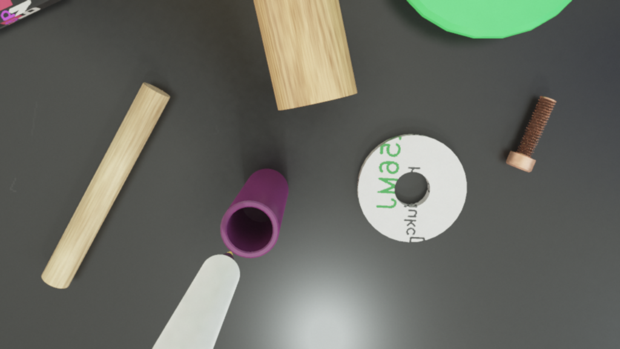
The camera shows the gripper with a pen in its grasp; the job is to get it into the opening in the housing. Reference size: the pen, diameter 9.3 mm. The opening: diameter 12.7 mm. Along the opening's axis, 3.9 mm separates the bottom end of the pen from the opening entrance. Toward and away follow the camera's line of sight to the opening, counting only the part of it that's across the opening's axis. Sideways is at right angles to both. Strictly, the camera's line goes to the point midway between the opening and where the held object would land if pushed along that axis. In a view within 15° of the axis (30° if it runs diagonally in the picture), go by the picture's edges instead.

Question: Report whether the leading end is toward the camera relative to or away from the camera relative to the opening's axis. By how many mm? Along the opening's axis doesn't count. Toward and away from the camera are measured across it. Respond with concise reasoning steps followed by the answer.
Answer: Leading end at (230, 253), opening at (249, 229)
Gap along the axis ≈ 3.9 mm
Pushed straight in, it lands at (232, 249)
Its miss has a component of 24.6 px away from the camera
Scale that way ≈ 3.54 px/mm
Offset = 24.6 / 3.54 = 6.9 mm
Answer: away, 6.9 mm
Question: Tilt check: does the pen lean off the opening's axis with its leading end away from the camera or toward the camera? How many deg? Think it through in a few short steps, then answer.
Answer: If it were straight, the pen would be seen about 18° from end-on
It's seen about 18° from end-on
Its rear end leans 18 - 18 = 0°
Answer: 0°
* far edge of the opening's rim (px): (240, 250)
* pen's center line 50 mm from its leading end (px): (192, 331)
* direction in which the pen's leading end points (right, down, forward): [0.01, -0.16, 0.99]
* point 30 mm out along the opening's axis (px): (234, 263)
